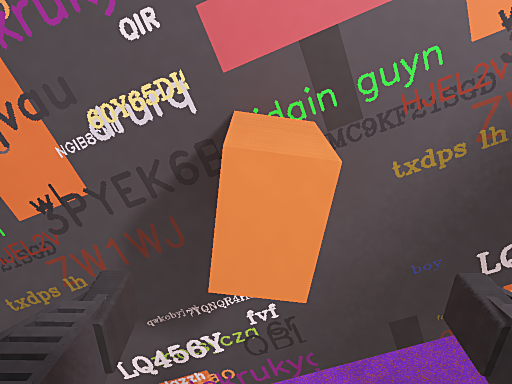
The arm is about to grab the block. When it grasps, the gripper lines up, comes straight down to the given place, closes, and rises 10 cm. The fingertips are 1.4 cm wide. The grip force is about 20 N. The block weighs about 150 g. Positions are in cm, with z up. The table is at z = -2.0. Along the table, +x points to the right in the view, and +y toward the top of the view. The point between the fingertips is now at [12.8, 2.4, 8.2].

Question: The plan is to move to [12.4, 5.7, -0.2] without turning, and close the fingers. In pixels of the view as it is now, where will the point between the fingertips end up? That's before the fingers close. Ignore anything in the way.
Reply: [269, 114]

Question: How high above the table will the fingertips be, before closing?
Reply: 1.8 cm

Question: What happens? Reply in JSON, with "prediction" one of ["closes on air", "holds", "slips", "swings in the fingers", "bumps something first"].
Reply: {"prediction": "holds"}

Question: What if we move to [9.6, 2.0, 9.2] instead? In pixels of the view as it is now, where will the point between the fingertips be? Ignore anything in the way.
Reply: [169, 335]

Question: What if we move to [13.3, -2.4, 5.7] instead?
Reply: [292, 347]

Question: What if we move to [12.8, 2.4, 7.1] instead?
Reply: [288, 269]

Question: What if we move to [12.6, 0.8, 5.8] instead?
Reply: [278, 284]

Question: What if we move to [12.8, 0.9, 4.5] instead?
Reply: [280, 261]

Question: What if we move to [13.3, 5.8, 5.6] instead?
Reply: [305, 149]

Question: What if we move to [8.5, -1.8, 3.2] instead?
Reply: [184, 292]

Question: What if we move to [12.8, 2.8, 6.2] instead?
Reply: [286, 243]
